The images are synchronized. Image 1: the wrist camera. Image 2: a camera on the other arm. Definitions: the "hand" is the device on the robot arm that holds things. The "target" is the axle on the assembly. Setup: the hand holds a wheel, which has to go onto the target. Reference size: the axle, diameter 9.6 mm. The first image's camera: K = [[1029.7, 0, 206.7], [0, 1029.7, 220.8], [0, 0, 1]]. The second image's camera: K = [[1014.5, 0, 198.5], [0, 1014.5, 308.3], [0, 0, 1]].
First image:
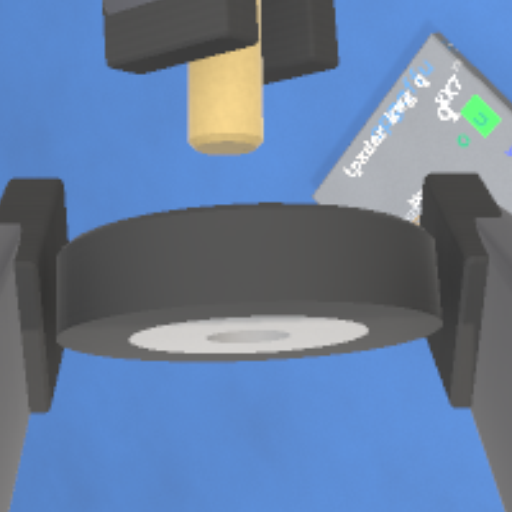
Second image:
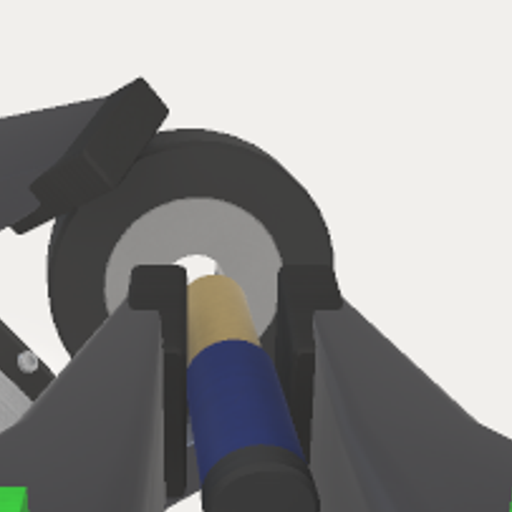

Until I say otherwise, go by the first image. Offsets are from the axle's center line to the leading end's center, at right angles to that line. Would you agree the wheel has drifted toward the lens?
Yes
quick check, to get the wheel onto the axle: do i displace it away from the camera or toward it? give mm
away from the camera, 3 mm
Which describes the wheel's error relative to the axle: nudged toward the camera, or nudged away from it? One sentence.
It's nudged toward the camera.
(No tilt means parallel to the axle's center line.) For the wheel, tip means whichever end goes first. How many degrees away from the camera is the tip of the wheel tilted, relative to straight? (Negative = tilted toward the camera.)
6°
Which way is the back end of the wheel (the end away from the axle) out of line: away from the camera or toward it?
Toward it
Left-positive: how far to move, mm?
2 mm
